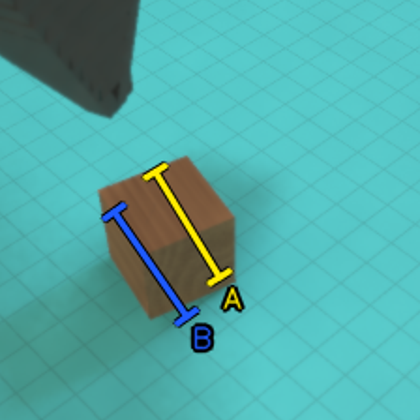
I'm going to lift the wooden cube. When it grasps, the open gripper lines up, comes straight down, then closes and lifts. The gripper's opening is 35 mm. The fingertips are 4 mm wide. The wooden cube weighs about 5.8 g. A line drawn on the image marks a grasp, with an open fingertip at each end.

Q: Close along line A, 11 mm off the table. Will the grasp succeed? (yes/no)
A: yes
